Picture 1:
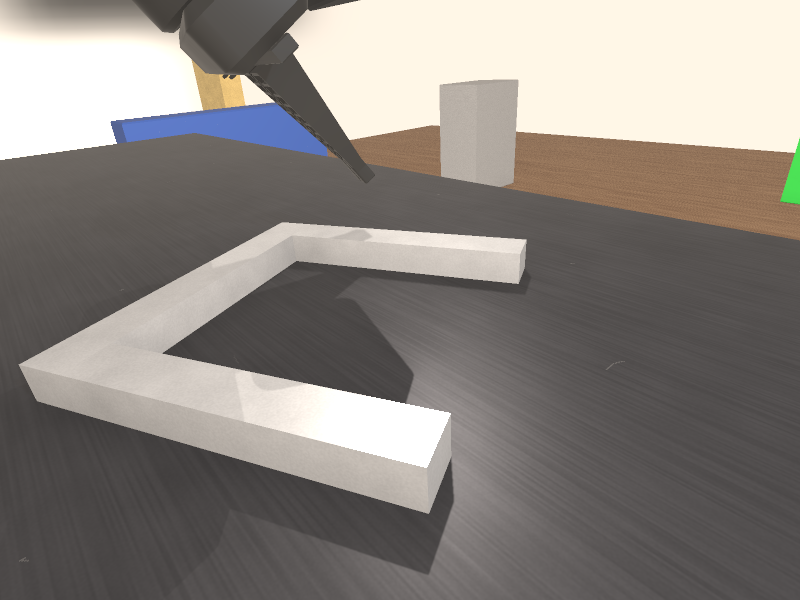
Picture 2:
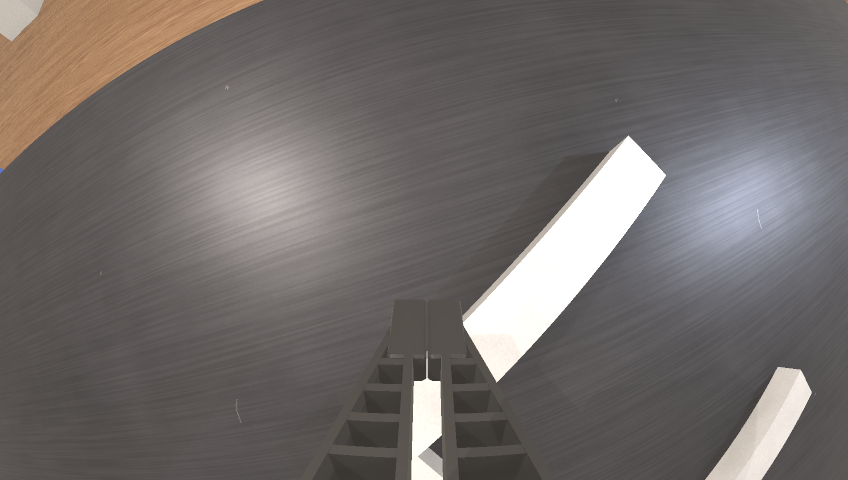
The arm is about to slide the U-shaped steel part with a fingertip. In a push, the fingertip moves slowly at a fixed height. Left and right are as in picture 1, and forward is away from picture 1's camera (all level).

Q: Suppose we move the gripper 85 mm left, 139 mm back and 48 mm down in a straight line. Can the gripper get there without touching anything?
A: No.

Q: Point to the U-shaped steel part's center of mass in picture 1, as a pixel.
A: [288, 301]
